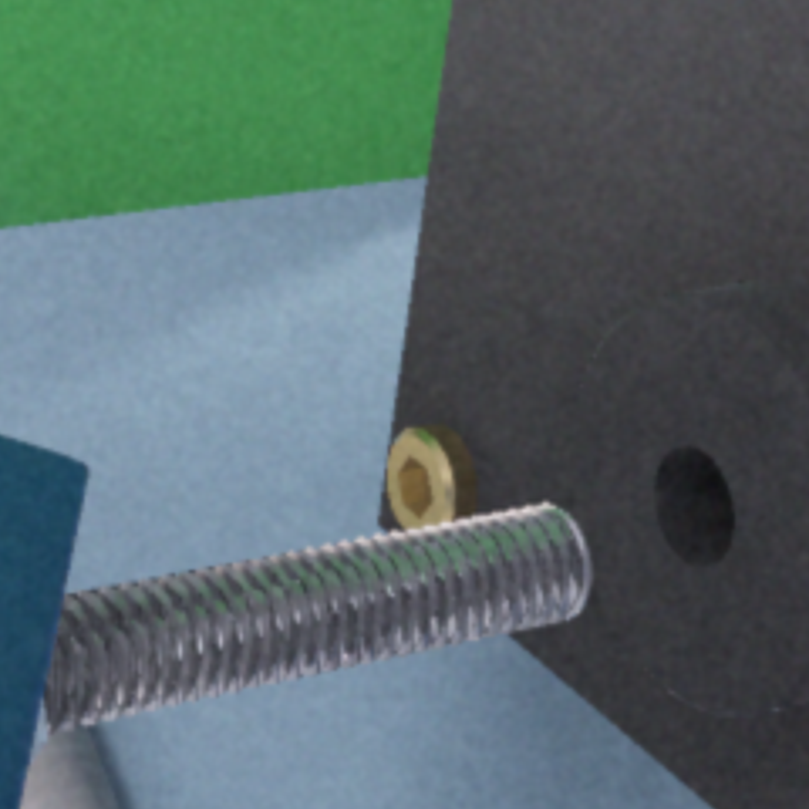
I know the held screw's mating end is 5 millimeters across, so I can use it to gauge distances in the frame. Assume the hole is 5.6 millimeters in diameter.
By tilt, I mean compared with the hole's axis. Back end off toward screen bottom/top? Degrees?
Toward screen top, 2°
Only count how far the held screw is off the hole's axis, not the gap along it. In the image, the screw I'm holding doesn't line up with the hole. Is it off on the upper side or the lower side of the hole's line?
lower
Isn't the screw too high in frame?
No
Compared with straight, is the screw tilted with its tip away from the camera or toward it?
It's tilted with its tip away from the camera.
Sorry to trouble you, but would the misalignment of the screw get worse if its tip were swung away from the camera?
Yes
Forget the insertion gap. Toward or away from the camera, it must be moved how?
Away from the camera
